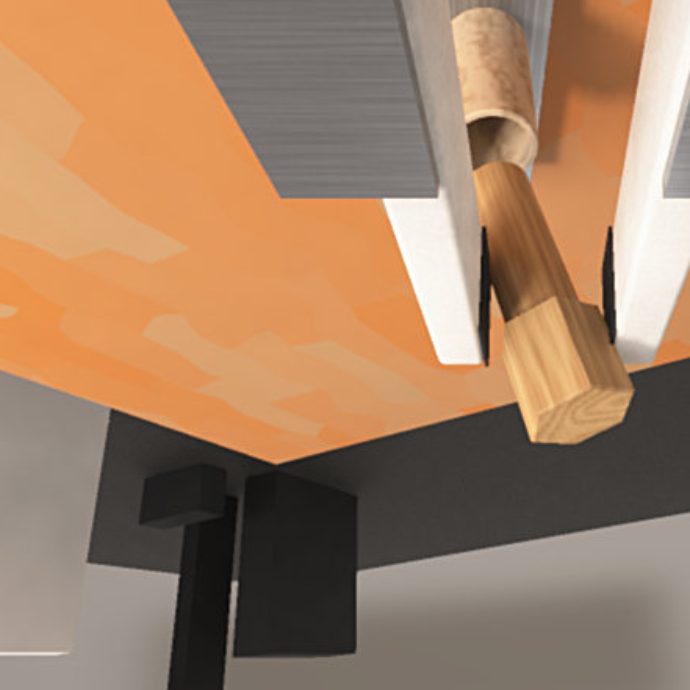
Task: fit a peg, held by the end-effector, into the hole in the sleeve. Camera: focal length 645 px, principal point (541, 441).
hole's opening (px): (493, 148)
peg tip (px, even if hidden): (494, 186)
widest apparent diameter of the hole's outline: 75 px
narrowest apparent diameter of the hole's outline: 58 px
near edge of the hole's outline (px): (490, 118)
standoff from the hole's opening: 13.4 mm
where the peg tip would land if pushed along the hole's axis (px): (490, 141)
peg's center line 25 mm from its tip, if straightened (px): (501, 279)

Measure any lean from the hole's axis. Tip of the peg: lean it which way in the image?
Right

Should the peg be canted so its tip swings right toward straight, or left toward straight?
Right

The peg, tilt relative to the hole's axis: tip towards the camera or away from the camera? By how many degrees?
6° away

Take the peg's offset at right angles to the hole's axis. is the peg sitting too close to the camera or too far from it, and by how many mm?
too close to the camera, 2.1 mm

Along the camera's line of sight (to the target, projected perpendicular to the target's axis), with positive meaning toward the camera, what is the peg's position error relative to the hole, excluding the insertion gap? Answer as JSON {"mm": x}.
{"mm": 2.1}
